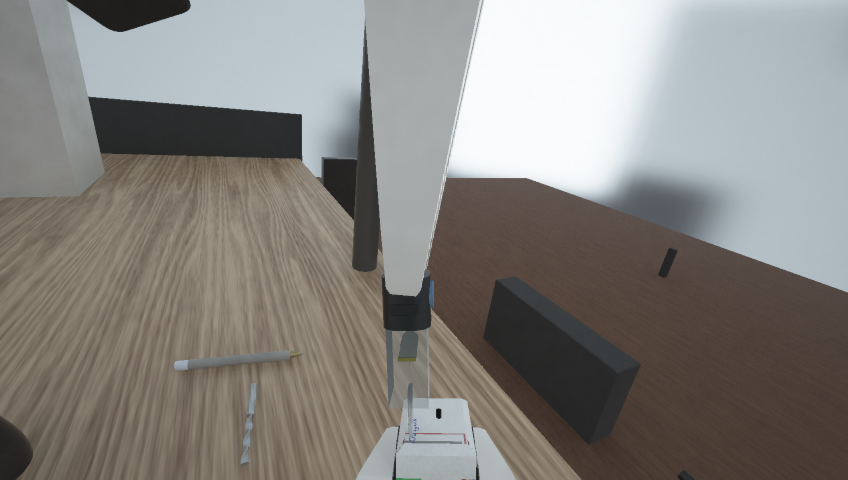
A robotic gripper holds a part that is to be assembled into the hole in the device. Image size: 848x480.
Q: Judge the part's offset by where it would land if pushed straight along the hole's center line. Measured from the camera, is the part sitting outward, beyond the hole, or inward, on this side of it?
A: Inward
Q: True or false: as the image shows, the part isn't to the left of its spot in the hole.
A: False
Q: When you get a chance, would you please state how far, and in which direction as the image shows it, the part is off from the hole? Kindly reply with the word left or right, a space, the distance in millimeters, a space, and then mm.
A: left 9.2 mm
